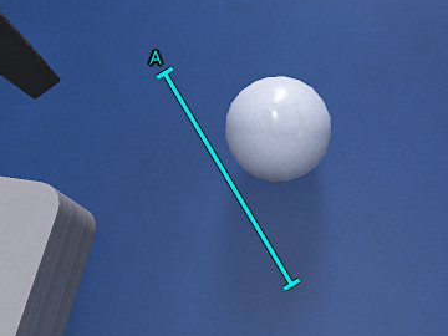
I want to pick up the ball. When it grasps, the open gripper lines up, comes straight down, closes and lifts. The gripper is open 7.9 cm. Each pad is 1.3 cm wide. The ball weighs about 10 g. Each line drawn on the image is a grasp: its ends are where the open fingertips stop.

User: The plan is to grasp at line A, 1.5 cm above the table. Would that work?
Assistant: No
